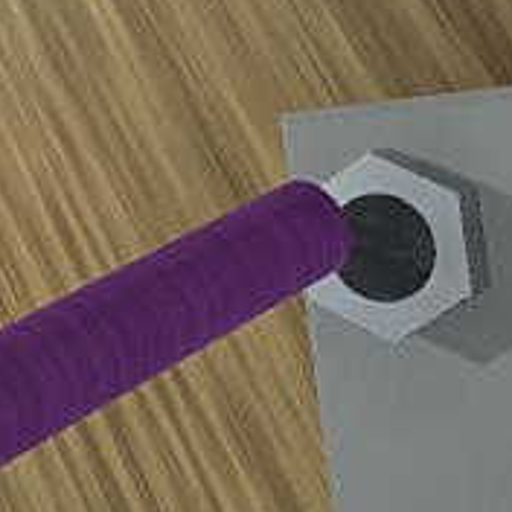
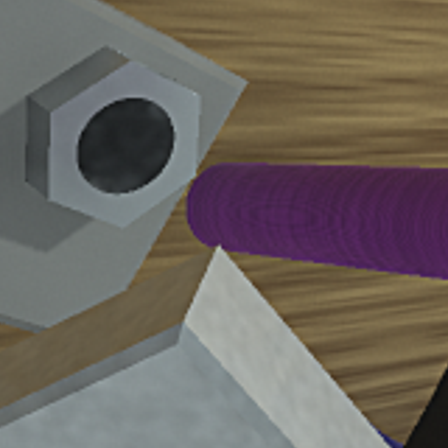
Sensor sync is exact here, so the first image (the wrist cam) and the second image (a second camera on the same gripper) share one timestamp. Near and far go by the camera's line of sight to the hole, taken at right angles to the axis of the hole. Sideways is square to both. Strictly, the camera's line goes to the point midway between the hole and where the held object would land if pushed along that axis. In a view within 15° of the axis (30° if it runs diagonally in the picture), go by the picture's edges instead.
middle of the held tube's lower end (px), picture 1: (309, 227)
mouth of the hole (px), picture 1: (380, 247)
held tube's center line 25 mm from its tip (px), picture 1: (184, 295)
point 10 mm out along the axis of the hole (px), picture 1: (353, 257)
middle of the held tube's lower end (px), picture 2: (227, 206)
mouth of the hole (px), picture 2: (126, 146)
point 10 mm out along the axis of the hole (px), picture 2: (157, 167)
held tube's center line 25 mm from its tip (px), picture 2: (312, 213)
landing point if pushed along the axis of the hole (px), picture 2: (156, 157)
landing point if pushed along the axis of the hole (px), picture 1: (372, 208)
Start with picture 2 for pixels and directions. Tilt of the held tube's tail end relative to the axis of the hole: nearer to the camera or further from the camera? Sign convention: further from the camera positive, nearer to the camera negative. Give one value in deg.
-14.8
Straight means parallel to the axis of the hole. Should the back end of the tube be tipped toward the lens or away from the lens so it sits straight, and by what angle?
Away from the lens, 14.8°
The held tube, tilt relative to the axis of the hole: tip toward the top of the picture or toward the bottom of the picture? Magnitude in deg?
13.2° down
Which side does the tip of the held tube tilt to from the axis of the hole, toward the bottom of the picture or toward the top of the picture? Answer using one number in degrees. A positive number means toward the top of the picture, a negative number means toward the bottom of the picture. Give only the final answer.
-13.2
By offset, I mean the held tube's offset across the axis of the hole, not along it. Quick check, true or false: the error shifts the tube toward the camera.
False
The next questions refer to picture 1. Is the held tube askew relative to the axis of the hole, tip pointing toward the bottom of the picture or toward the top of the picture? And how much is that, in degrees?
7.9° up
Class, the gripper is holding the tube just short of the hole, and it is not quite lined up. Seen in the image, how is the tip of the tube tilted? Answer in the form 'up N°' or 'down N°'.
up 7.9°
